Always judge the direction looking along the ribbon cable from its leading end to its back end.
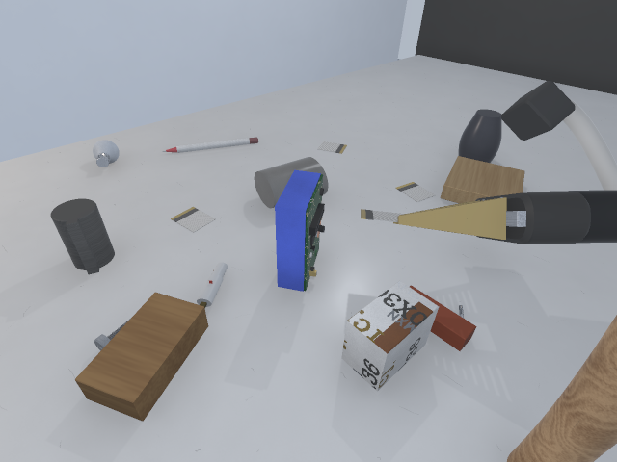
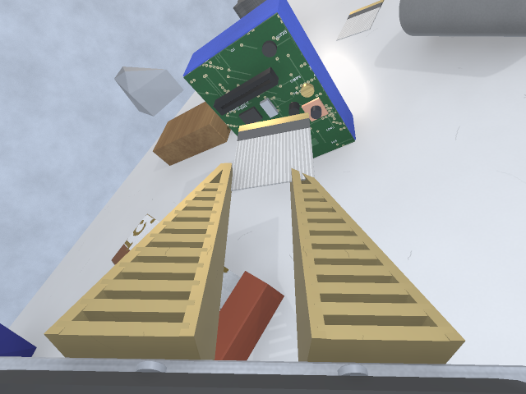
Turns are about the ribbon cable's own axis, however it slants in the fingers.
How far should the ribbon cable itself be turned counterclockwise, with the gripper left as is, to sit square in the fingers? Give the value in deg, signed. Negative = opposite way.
15
